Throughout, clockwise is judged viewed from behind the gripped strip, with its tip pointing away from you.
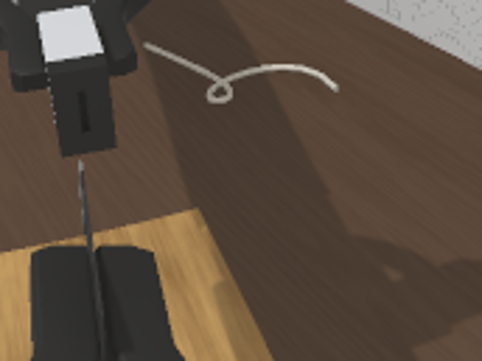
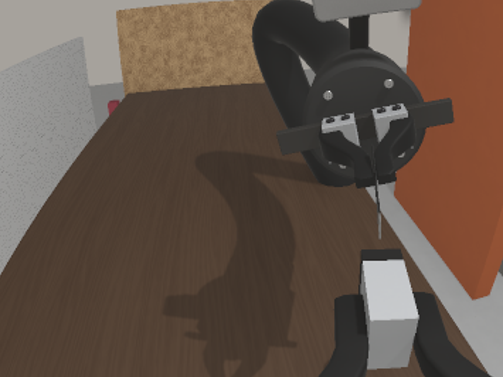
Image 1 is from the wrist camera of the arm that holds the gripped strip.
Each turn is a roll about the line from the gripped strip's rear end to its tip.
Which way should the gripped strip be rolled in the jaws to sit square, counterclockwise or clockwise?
Clockwise
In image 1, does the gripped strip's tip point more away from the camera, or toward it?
Away
